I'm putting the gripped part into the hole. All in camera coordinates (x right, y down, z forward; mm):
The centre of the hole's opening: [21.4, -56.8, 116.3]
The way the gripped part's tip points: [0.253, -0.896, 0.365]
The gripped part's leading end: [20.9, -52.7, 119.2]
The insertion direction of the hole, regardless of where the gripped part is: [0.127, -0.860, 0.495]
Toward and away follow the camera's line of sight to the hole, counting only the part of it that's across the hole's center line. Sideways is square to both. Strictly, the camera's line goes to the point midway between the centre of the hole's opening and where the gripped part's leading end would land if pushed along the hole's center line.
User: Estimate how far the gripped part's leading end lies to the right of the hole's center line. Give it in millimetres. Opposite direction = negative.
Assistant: -1
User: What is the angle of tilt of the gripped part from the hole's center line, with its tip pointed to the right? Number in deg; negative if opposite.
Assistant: 8
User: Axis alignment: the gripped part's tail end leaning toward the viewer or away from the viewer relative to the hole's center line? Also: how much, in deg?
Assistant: Away, 7°
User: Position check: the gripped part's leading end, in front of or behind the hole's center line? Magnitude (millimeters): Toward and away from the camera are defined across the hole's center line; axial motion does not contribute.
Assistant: Behind, 5 mm
